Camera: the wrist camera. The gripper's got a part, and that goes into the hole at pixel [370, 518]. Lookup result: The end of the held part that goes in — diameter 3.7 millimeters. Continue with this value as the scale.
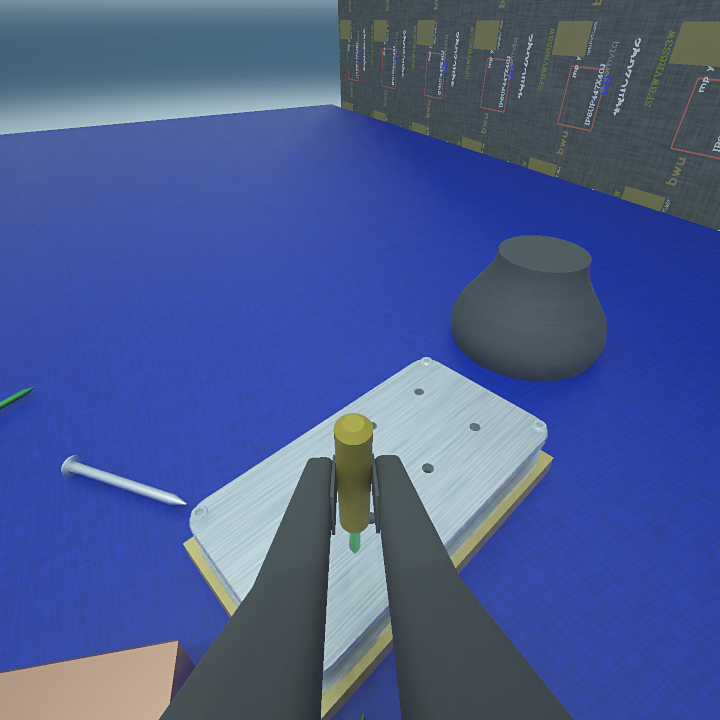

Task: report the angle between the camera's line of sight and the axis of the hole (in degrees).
32
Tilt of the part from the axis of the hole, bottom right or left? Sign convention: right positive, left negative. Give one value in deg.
-1
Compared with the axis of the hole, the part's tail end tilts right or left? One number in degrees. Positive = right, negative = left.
1
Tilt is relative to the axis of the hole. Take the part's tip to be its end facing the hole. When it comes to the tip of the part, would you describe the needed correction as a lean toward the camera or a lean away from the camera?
Toward
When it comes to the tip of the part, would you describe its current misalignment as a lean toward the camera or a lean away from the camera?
Away
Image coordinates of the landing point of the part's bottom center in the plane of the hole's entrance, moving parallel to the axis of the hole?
(355, 560)
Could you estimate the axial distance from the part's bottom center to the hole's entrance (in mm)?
5.0
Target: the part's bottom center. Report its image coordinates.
(354, 552)
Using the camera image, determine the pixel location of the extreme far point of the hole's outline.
(370, 512)
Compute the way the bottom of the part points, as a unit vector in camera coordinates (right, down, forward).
[0.00, 0.71, 0.70]
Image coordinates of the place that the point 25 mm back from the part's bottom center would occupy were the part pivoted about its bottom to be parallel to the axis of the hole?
(353, 509)
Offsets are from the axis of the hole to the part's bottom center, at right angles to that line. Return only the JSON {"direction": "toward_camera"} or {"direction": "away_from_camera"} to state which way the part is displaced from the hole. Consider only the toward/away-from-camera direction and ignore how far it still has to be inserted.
{"direction": "toward_camera"}
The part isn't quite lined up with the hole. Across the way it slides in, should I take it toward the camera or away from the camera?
away
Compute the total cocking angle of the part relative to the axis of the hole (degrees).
7
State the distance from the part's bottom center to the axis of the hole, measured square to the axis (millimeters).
17.0
